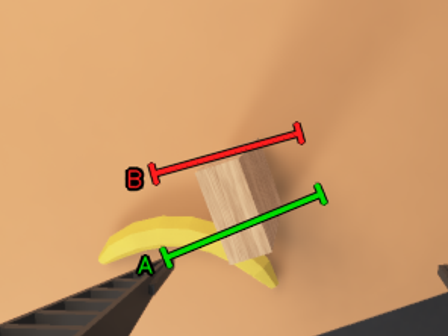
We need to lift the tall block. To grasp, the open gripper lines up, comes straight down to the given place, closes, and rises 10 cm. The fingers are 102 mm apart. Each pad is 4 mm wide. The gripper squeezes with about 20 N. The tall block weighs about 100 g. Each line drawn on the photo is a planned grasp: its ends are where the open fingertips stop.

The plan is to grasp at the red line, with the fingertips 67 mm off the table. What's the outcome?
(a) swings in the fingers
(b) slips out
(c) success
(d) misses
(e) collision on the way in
c
